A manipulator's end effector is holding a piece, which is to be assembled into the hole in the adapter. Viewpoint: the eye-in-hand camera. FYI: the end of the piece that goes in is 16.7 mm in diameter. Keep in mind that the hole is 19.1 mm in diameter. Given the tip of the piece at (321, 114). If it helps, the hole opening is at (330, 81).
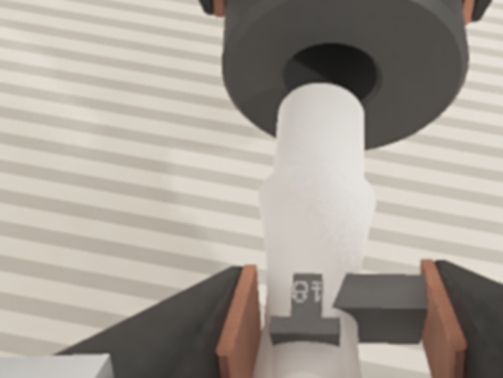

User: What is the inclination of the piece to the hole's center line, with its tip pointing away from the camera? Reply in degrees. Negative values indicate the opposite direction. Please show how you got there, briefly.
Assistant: Tip at (321, 114)
50 mm back along its center line: (309, 346)
If it were straight, that would be at (325, 356)
The difference has a component of 8.4 px towards the camera
At about 2.0 px/mm, that's 8.4 / 2.0 = 4.2 mm
Its rear end leans asin(4.2 / 50) = 5° that way, so its tip points away from the camera
Final answer: 5
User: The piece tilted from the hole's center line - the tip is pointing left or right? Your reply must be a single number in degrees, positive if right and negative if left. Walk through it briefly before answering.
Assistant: Tip at (321, 114)
50 mm back along its center line: (309, 346)
If it were straight, that would be at (325, 356)
The difference has a component of 15.9 px left
At about 6.19 px/mm, that's 15.9 / 6.19 = 2.6 mm
Its rear end leans asin(2.6 / 50) = 3° that way, so its tip points right
Final answer: 3
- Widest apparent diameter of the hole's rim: 94 px
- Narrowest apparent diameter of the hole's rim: 66 px
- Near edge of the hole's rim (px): (329, 46)
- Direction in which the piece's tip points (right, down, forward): [0.04, -0.86, 0.50]
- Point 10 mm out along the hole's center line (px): (331, 121)
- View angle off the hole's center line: 48°
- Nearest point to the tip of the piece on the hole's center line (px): (331, 112)
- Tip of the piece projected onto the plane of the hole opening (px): (320, 83)
